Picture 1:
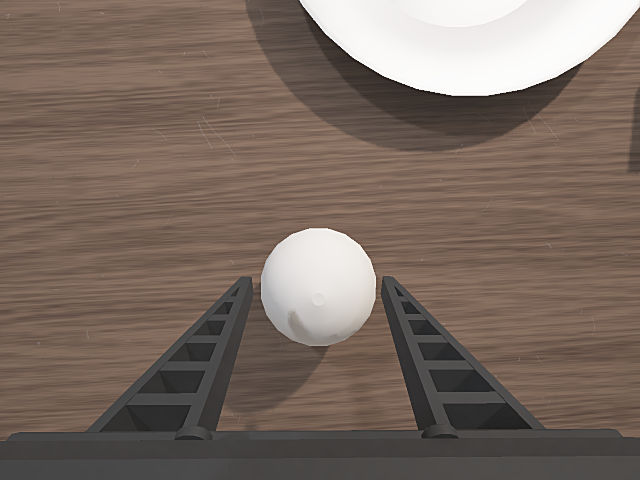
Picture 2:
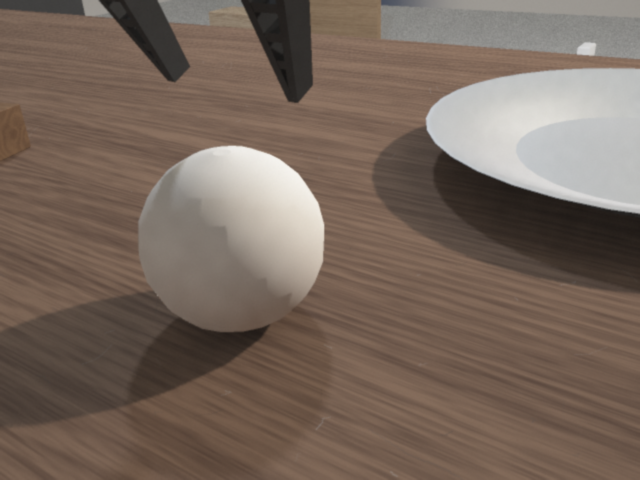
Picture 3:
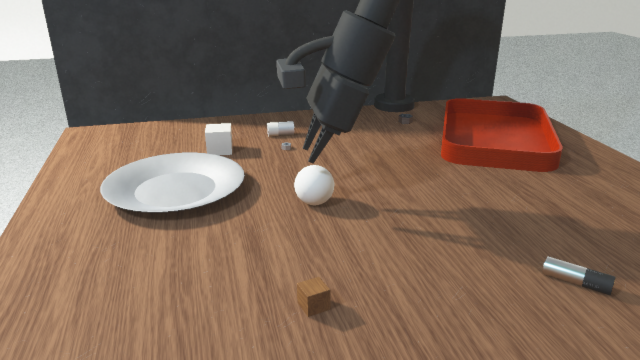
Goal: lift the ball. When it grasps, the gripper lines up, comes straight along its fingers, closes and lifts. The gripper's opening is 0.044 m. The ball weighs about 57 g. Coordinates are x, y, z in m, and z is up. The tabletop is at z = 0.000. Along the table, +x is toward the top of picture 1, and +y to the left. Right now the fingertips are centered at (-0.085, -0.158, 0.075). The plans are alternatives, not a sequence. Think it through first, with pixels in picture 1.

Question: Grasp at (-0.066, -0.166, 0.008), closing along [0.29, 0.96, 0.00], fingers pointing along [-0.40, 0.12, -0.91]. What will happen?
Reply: Open fingertips: (293, 217) and (368, 240)
Their height above the table: 0.008 m
Way in: clear.
Between the pads: nothing. They close 0.003 m to the side of it.
Answer: The fingers miss it, and close on air.

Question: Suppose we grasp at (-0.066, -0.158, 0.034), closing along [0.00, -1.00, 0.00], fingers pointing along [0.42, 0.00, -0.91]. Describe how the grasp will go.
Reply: Open fingertips: (270, 228) and (363, 228)
Their height above the table: 0.034 m
Way in: clear.
The fingers overlap it by 0.022 m from their tips.
They meet a corner or a slope.
That's too steep for friction to hold.
Answer: It slips out as the fingers close.
